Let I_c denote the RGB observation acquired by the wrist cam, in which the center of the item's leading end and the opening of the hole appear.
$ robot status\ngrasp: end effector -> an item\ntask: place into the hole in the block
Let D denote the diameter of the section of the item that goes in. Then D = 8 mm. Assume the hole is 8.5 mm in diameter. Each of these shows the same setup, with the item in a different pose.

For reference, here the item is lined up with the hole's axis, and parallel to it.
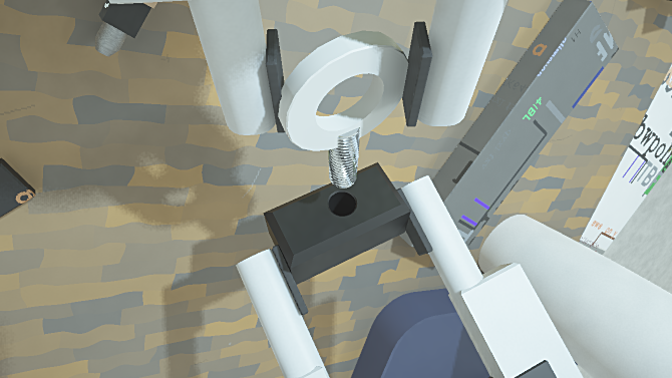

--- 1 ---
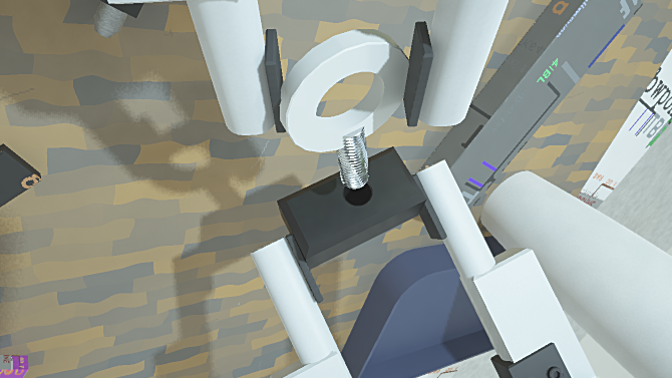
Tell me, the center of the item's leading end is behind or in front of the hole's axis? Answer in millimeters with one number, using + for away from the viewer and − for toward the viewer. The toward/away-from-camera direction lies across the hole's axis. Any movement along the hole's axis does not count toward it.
-1
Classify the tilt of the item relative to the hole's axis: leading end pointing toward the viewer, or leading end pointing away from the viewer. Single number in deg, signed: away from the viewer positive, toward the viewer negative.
-8
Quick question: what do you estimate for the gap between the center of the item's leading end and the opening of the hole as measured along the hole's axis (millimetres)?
12

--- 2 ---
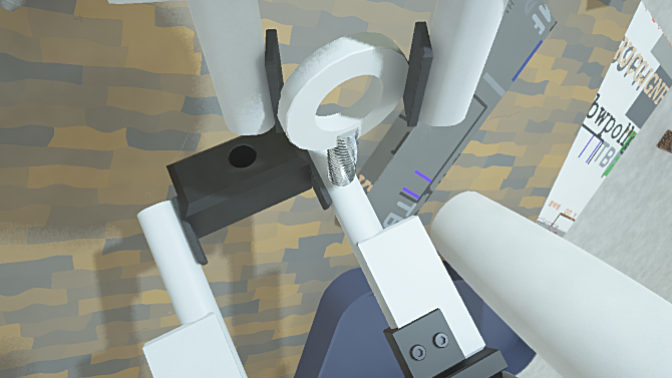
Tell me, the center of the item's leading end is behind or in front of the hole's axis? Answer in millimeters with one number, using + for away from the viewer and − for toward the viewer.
-18
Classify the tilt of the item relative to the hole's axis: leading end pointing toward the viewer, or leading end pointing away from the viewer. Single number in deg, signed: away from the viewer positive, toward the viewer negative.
1
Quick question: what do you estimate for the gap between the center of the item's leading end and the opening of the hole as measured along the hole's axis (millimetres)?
9

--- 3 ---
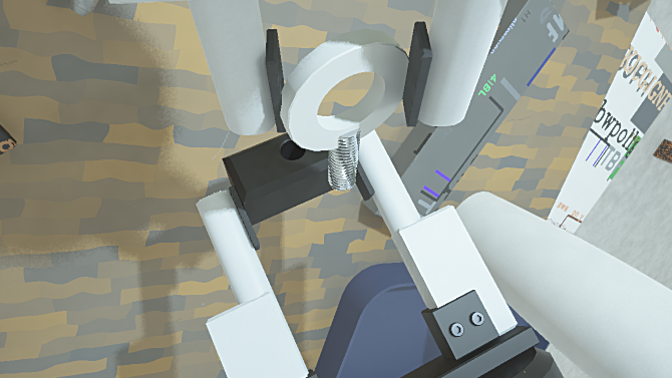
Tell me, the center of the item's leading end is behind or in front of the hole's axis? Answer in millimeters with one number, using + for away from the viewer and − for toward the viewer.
-26
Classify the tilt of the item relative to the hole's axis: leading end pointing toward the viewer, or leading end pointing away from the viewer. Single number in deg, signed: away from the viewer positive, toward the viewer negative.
-1
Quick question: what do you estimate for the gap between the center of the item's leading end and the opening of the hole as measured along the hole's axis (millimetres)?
20

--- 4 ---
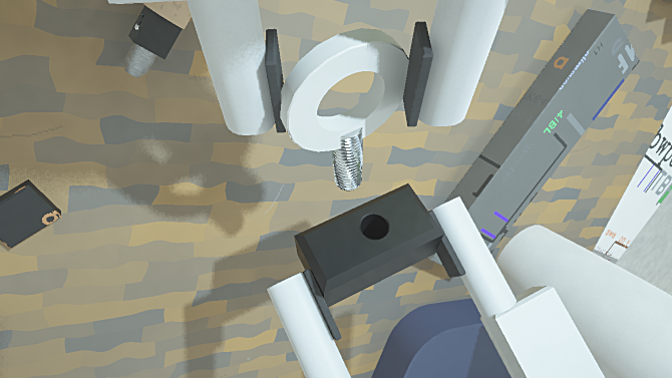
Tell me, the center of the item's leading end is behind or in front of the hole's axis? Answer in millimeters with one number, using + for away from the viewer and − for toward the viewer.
5
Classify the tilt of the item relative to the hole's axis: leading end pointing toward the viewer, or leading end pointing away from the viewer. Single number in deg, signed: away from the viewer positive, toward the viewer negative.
-2
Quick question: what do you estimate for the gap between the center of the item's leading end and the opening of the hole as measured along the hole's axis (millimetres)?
18

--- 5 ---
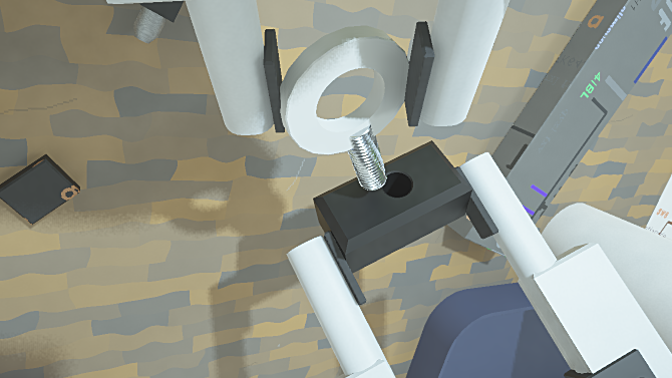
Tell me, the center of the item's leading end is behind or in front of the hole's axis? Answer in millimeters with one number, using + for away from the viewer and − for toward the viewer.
-2
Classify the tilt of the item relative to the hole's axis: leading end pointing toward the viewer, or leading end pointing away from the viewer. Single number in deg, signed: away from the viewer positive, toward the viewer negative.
-1
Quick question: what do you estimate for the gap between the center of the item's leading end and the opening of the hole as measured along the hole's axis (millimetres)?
6

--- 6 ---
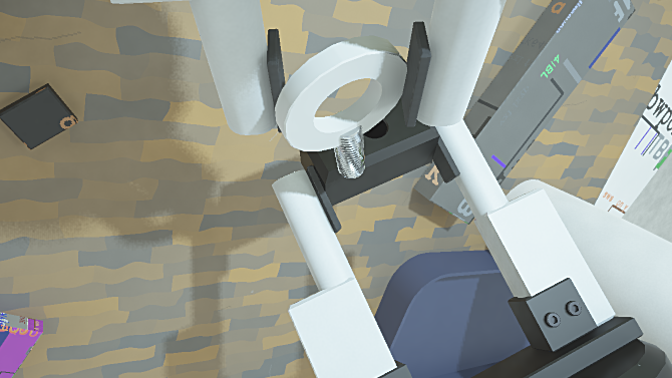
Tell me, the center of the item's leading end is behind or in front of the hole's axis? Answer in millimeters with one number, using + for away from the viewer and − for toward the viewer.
-22
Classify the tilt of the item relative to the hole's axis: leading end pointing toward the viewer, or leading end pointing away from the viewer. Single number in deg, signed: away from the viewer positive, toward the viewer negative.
7
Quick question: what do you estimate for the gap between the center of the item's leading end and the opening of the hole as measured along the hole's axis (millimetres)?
9

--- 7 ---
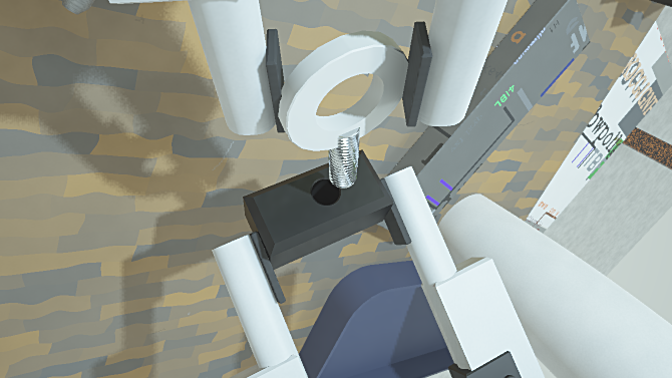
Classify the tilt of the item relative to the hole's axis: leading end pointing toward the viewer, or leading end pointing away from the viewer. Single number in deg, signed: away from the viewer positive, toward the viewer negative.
-3
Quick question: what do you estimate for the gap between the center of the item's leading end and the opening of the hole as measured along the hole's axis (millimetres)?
11
